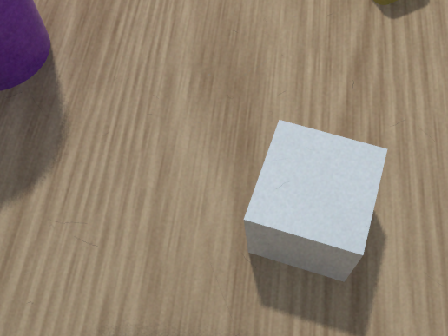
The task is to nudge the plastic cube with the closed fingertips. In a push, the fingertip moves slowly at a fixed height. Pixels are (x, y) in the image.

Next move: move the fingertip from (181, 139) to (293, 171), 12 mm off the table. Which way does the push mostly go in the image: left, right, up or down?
right

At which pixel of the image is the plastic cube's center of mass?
(313, 204)

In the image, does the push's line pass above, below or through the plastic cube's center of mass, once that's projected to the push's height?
Above it

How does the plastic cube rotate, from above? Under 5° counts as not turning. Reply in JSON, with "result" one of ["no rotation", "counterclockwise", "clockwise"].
{"result": "clockwise"}
